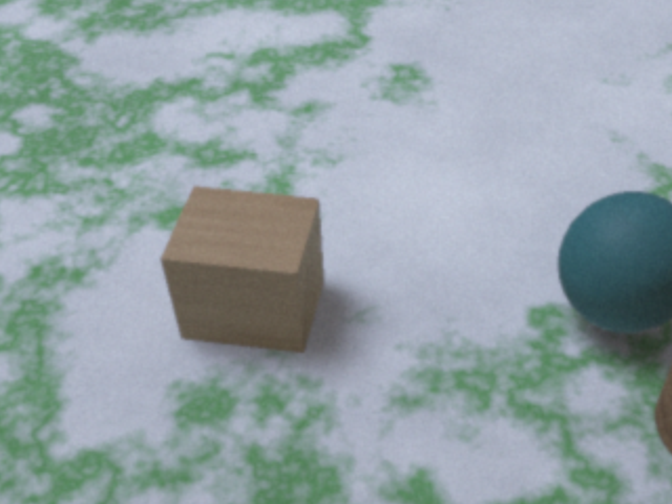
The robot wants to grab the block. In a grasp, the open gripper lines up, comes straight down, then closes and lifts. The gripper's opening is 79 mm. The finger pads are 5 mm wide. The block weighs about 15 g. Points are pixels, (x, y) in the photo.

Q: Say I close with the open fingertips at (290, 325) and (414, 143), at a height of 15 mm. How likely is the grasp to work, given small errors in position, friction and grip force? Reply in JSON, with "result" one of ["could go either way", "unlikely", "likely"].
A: {"result": "unlikely"}
